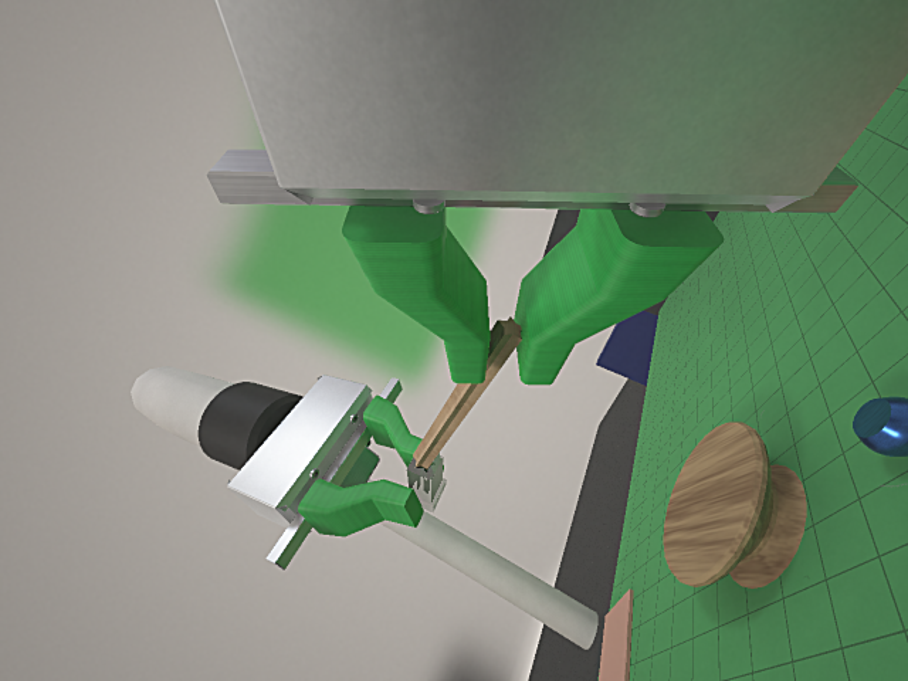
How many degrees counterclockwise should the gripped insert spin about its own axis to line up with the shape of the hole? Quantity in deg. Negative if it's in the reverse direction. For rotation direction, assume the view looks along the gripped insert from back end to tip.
-22.6
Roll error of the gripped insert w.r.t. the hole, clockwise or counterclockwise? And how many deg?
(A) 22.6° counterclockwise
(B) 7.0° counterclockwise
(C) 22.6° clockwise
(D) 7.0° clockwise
A
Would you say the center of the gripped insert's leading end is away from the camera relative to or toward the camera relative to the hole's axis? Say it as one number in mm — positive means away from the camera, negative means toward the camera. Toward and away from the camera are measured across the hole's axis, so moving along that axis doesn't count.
-4.7
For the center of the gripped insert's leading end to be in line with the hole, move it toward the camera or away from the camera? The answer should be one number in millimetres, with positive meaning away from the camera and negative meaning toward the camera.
+4.7
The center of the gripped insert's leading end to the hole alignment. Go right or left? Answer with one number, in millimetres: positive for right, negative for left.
+1.4
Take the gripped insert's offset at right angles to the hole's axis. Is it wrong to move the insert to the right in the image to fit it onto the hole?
No
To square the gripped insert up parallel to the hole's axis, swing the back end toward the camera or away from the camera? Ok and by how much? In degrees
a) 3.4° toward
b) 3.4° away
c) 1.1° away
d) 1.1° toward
b
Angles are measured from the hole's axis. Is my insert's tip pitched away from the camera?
Yes.
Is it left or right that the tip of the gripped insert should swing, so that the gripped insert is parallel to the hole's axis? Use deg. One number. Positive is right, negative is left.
+17.4
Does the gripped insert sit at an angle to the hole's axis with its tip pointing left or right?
left
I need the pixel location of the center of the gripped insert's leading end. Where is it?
[421, 460]
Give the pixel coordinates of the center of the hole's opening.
[425, 462]
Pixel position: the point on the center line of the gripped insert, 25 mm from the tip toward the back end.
[441, 431]
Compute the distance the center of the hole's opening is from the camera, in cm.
17.6 cm
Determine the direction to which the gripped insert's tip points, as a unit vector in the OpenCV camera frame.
[-0.34, 0.63, 0.70]
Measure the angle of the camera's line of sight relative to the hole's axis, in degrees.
26.1
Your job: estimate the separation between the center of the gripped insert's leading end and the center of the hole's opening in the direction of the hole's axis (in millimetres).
12.2
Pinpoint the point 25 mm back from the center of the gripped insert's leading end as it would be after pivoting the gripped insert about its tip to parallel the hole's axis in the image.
[420, 427]
